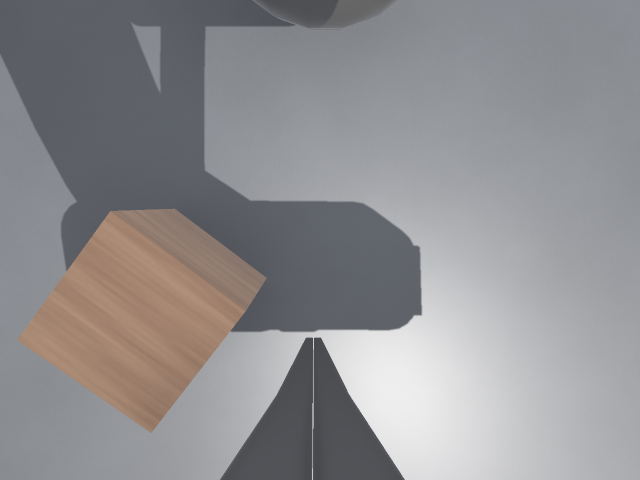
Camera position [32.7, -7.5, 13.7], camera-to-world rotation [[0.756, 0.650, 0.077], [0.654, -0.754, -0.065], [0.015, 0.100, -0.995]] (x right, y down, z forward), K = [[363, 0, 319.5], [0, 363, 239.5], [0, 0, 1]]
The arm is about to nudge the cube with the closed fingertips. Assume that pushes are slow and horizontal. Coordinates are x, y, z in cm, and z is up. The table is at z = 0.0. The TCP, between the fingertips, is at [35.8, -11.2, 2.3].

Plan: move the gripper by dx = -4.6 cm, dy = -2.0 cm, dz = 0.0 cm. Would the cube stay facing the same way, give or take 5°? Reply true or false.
true

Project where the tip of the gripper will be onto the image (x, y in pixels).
[163, 306]

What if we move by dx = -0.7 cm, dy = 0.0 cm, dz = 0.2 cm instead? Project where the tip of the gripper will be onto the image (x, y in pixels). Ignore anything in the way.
[297, 342]

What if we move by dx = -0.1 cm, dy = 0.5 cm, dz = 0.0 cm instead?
[321, 340]
